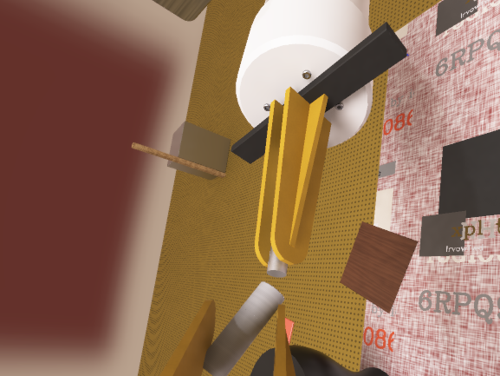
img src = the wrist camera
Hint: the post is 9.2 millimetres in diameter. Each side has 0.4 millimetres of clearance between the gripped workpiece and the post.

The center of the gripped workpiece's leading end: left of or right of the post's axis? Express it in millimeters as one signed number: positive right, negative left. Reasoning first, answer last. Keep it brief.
Leading end at (273, 290), post at (276, 273)
Gap along the axis ≈ 7.6 mm
Pushed straight on, it lands at (275, 275)
Its miss has a component of 0.7 px left
Scale that way ≈ 2.15 px/mm
Offset = 0.7 / 2.15 = 0.3 mm
=> -0.3

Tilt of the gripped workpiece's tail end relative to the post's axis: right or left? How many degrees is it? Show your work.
Leading end at (273, 290)
30 mm back along its center line: (230, 345)
If it were straight, that would be at (262, 358)
The difference has a component of 34.2 px left
At about 2.37 px/mm, that's 34.2 / 2.37 = 14.4 mm
Its tail end leans asin(14.4 / 30) = 29° that way, so its leading end points right
=> left, 29°

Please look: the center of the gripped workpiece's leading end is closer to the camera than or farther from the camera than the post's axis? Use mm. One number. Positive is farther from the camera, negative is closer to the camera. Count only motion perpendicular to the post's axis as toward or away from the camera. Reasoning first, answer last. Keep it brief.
Leading end at (273, 290), post at (276, 273)
Gap along the axis ≈ 7.6 mm
Pushed straight on, it lands at (275, 275)
Its miss has a component of 1.4 px farther from the camera
Scale that way ≈ 0.75 px/mm
Offset = 1.4 / 0.75 = 1.9 mm
=> 1.9

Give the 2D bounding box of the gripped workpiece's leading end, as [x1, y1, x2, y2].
[261, 281, 284, 299]

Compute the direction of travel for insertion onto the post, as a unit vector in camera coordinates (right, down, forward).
[0.12, -0.90, 0.43]

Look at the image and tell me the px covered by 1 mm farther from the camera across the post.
0.8

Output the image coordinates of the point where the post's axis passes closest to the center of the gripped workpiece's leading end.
(274, 289)
